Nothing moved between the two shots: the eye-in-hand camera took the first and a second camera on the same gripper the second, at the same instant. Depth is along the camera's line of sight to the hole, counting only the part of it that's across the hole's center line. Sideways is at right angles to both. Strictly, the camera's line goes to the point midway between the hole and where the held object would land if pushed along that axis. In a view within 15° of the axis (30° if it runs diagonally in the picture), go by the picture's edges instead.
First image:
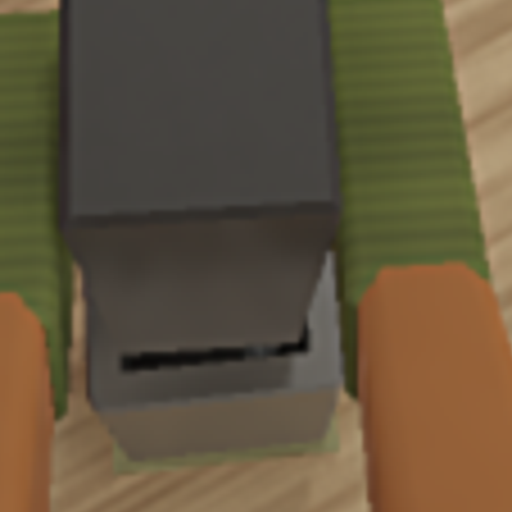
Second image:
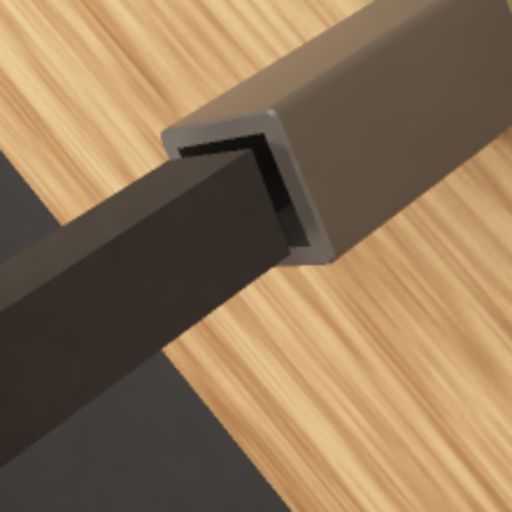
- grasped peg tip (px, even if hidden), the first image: (206, 253)
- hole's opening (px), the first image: (209, 259)
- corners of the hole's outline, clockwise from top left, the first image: (111, 170), (293, 152), (311, 352), (120, 373)
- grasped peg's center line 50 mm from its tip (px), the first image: (199, 122)
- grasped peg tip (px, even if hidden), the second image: (230, 203)
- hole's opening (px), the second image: (241, 195)
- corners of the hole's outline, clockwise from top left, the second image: (177, 148), (263, 132), (310, 246), (221, 252)
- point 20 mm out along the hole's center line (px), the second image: (121, 276)
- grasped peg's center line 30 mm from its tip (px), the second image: (45, 328)
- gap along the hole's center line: 2 mm
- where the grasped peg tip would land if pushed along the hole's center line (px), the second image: (240, 196)
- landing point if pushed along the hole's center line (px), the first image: (207, 257)
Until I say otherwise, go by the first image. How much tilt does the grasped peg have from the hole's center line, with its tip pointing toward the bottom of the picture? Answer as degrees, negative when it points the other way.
-2
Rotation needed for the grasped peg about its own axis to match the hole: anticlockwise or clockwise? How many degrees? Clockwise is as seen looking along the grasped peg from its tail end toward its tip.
anticlockwise, 2°
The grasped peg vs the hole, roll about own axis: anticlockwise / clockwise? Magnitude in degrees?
clockwise, 2°
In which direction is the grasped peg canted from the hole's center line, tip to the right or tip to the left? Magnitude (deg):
left, 1°
